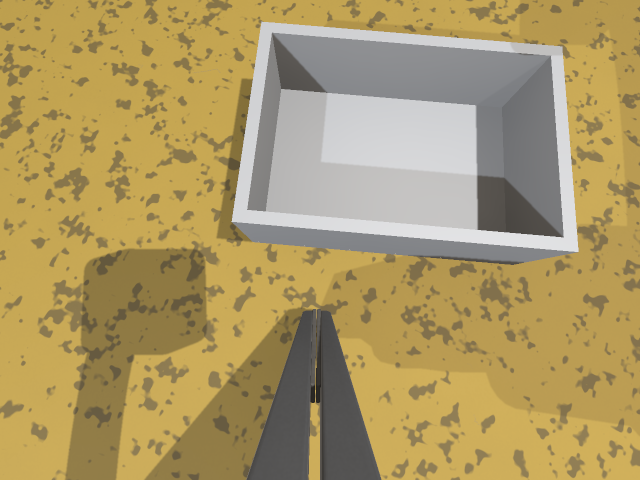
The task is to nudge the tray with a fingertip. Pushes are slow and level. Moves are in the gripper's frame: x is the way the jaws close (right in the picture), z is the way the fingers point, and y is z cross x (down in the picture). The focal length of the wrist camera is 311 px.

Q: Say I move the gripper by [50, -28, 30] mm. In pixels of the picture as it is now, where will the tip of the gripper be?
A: [454, 205]

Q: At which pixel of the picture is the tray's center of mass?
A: [393, 157]

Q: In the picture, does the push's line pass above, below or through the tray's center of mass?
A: Below it

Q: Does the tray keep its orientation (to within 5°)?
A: No

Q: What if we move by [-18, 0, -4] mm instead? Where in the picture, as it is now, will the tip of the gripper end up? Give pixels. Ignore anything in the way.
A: [262, 325]

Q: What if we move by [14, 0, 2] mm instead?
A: [358, 315]
